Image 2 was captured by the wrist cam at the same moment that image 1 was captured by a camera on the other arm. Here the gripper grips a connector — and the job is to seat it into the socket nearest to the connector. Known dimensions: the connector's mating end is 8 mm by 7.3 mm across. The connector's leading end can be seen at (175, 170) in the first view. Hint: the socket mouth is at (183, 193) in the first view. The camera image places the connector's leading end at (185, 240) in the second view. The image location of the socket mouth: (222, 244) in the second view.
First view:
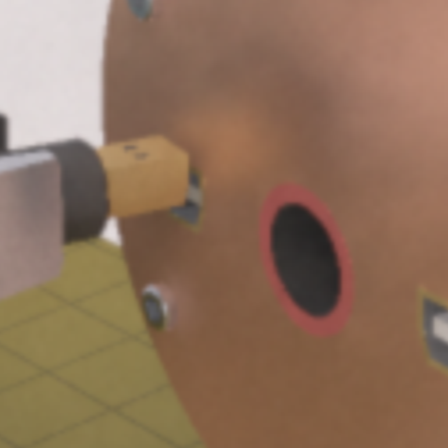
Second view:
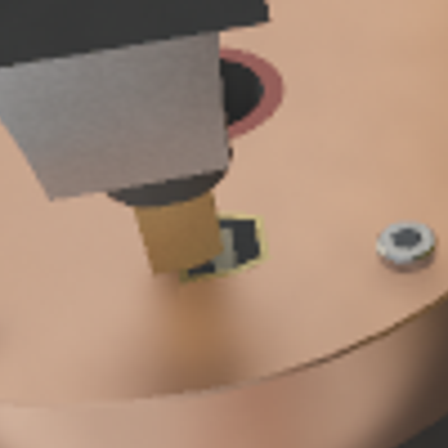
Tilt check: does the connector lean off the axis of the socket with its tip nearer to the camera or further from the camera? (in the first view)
nearer
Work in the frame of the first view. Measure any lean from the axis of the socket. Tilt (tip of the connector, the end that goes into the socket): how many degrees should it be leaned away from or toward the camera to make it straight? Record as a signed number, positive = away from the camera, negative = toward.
6°
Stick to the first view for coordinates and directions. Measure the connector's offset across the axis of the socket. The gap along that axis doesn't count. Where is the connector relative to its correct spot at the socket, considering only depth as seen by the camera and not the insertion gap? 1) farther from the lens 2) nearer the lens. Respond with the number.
2
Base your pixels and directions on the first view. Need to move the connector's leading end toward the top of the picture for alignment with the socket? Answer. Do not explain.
no
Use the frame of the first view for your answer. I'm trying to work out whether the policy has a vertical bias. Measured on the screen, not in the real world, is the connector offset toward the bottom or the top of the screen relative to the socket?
Top
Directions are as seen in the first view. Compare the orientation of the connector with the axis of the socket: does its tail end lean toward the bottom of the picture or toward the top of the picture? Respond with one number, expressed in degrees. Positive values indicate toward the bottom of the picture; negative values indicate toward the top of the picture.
-5
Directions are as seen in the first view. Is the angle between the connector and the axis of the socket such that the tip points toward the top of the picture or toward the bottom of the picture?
down
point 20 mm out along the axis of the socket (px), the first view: (50, 234)
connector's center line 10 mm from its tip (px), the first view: (105, 184)
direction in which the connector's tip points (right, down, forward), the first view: [0.86, -0.14, 0.50]
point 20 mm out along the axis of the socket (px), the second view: (197, 92)
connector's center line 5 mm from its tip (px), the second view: (177, 209)
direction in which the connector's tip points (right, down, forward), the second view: [-0.04, 0.68, 0.73]
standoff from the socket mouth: 0.001 m
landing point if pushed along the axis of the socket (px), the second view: (187, 248)
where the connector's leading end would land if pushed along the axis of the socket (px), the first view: (183, 168)
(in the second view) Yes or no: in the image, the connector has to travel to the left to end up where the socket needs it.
No
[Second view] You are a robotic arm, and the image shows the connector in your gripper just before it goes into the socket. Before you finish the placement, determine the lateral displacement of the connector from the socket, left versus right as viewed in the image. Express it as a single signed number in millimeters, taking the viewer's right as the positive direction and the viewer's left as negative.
-4 mm
